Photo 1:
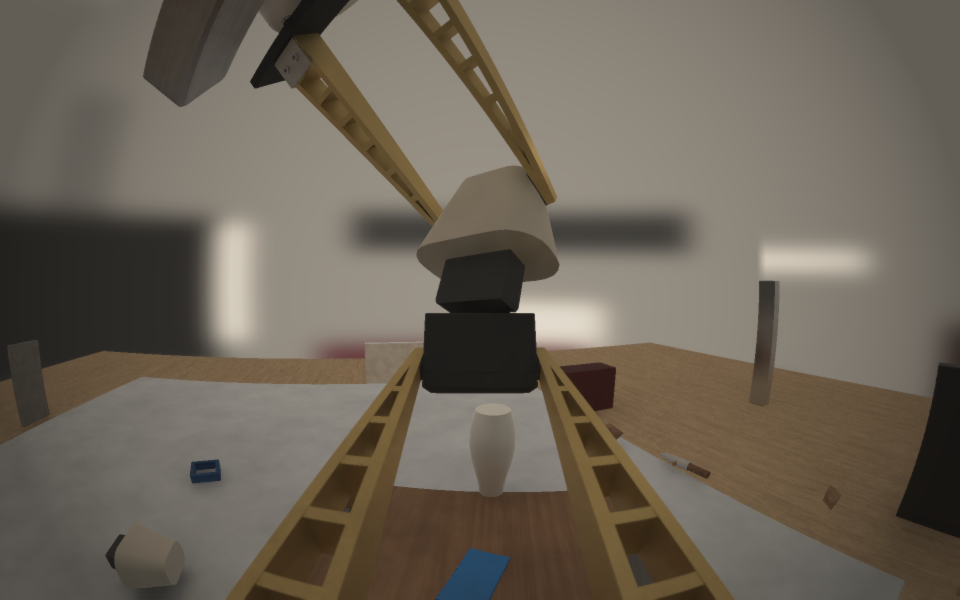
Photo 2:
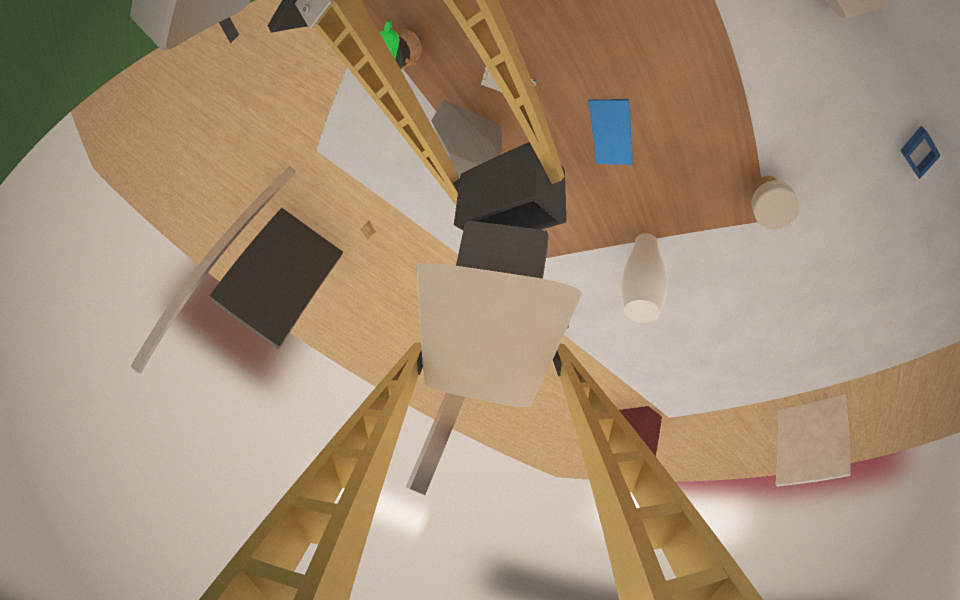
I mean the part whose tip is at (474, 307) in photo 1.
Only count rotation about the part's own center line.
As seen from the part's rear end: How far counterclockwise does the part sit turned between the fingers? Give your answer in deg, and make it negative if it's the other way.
9
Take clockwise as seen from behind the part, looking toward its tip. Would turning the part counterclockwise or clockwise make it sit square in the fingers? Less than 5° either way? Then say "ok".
clockwise
